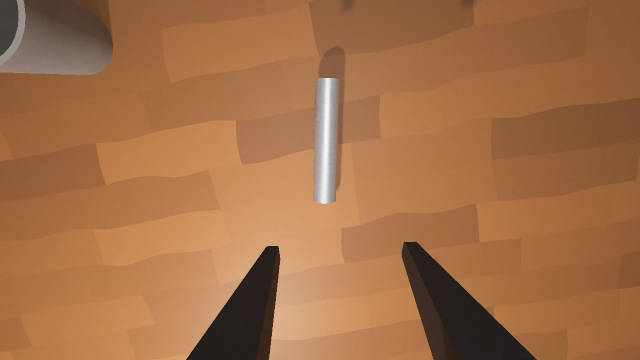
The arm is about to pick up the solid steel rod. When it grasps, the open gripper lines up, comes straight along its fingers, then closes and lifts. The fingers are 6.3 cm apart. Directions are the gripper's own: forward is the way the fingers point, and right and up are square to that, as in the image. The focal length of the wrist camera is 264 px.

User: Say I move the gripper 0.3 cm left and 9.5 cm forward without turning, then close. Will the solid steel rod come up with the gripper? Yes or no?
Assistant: No
